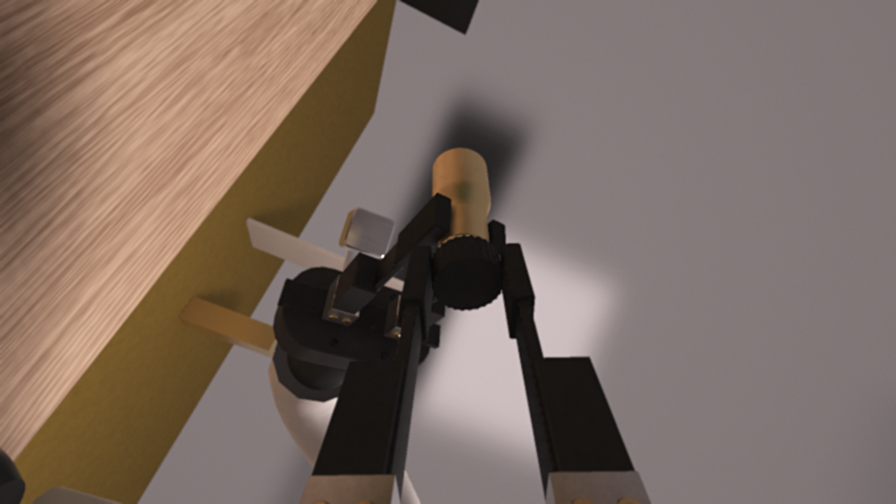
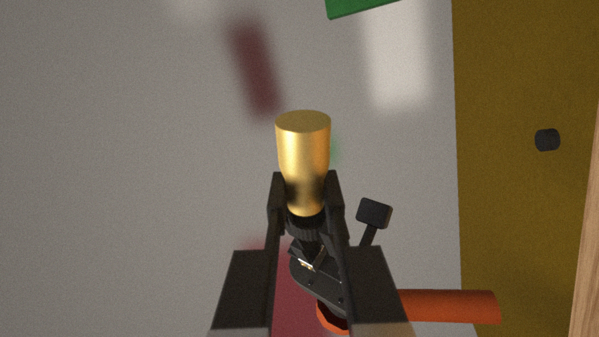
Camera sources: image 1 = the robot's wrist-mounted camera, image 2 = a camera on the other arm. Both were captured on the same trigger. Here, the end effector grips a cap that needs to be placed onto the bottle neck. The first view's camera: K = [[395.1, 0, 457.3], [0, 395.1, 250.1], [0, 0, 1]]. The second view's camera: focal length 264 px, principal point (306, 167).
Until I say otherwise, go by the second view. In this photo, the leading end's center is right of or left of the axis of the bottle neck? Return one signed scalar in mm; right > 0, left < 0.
+2
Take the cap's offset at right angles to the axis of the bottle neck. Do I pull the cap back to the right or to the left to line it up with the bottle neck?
left
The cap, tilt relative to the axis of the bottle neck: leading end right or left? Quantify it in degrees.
Left, 3°
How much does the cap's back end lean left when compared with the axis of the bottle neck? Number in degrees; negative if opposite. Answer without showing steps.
-3
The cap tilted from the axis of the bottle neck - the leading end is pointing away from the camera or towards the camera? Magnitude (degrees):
Towards, 11°
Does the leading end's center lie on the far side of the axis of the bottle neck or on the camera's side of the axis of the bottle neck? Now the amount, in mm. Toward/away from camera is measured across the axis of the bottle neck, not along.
Far side, 3 mm
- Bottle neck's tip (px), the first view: (464, 251)
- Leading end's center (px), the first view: (465, 262)
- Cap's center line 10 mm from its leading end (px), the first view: (467, 278)
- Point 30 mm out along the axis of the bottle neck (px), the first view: (467, 309)
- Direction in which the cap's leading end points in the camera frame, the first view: [-0.09, -0.62, 0.78]
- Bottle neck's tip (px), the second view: (305, 203)
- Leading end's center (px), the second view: (308, 211)
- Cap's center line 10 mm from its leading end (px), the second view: (309, 219)
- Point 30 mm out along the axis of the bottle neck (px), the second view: (306, 236)
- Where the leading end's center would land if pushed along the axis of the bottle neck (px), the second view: (308, 201)
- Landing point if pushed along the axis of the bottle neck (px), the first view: (464, 246)
